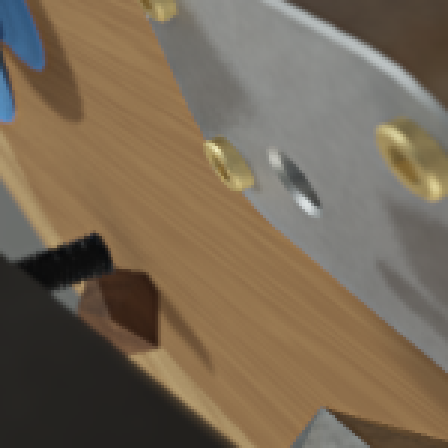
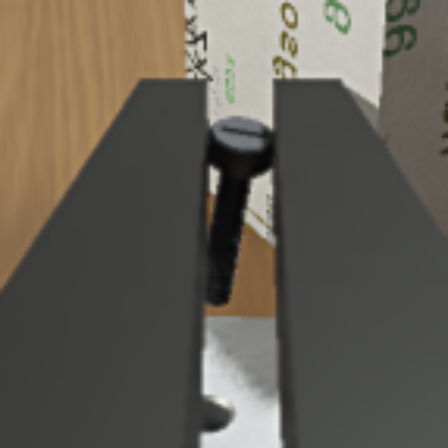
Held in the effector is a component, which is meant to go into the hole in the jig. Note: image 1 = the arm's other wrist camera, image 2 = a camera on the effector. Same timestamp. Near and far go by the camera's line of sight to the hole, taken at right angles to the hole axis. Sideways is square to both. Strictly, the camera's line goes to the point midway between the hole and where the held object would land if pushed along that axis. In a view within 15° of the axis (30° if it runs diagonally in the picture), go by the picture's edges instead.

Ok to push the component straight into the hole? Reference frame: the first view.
Not yet. Tilt the component's tail end 7° down in the image and 5° away from the camera, pivoting on its leading end. Move the component 1 mm down in the image and 1 mm toward the camera. Then push it straight in.
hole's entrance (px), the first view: (294, 181)
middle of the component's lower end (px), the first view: (104, 251)
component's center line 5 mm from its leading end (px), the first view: (36, 275)
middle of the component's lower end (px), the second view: (214, 296)
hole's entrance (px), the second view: (208, 413)
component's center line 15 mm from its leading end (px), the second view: (238, 160)
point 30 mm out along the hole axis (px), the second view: (204, 148)
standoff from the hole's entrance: 13 mm
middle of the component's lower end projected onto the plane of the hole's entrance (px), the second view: (216, 404)
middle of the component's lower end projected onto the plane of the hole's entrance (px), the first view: (279, 165)

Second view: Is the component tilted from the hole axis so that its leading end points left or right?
left

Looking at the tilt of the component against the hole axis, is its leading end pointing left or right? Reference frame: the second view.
left

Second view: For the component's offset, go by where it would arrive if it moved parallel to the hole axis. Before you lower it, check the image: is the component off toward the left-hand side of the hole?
No
